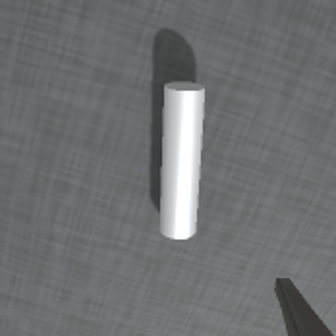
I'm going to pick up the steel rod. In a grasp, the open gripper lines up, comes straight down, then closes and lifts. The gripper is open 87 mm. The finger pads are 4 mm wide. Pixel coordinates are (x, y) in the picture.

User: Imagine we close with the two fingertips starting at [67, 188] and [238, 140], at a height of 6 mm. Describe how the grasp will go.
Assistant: It's held firmly, and lifts cleanly.
